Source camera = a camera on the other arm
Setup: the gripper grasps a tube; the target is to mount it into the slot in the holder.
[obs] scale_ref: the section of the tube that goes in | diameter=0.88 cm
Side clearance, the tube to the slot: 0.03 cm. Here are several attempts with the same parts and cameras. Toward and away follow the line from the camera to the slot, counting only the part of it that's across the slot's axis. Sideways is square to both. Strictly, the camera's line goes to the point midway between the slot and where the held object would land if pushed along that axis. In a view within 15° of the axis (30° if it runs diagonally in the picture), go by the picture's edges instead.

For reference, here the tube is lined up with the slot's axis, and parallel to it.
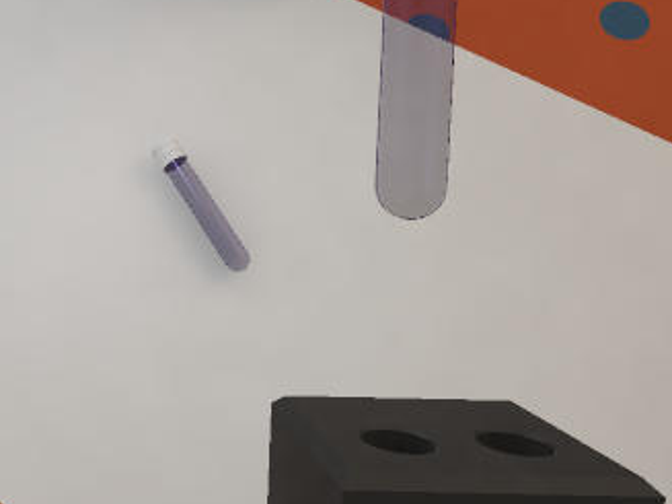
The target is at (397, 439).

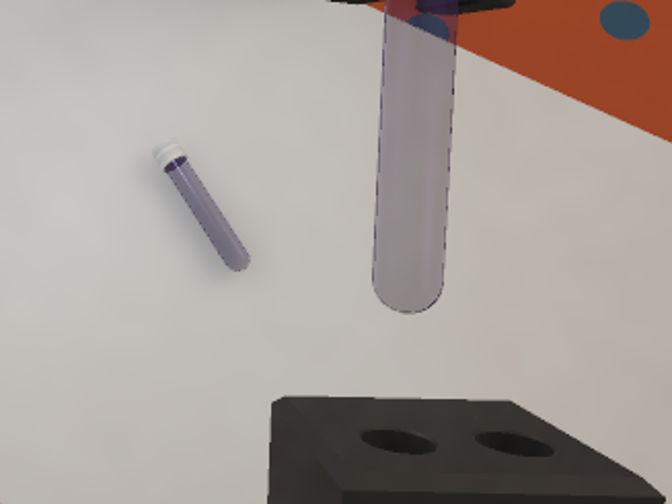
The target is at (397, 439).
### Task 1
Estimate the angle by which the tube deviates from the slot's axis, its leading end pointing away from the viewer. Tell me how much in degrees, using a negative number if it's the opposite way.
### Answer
0
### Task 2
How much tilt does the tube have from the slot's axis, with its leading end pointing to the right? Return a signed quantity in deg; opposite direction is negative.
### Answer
0

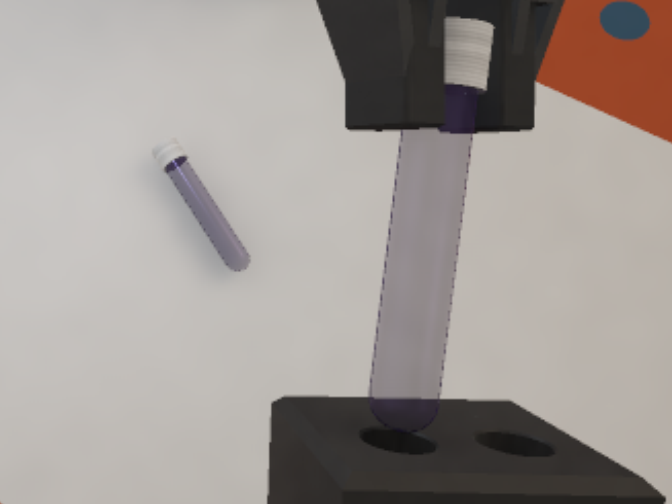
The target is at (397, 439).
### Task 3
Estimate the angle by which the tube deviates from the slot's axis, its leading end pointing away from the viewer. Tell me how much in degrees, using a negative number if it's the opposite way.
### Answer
-5
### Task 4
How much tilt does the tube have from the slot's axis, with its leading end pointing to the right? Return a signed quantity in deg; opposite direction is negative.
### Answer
-4

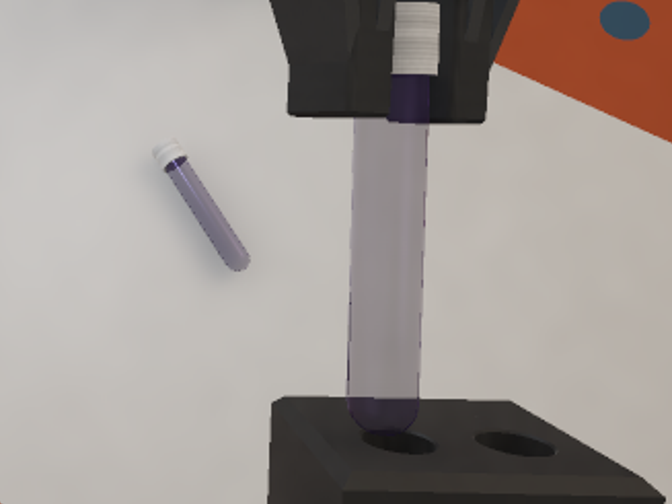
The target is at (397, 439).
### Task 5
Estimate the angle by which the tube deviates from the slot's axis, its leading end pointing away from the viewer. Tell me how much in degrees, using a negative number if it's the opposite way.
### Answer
+1
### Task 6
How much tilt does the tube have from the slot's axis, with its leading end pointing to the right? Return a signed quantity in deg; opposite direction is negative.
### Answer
+1

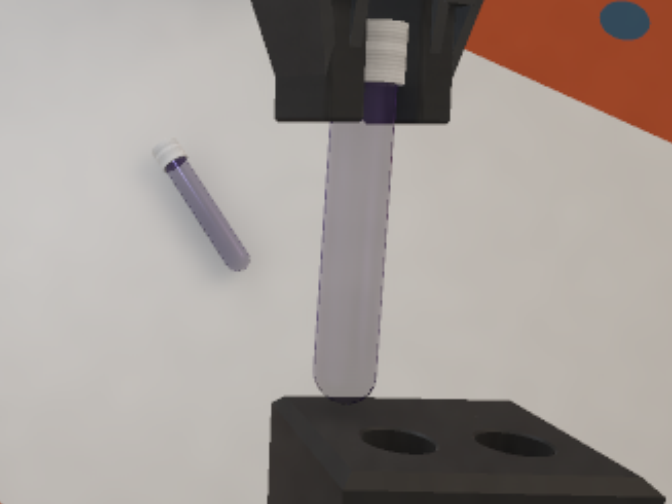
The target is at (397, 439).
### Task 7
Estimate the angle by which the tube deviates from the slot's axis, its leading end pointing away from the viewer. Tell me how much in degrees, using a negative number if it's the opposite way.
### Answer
-2
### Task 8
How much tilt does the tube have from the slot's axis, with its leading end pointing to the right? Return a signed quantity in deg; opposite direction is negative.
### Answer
-1
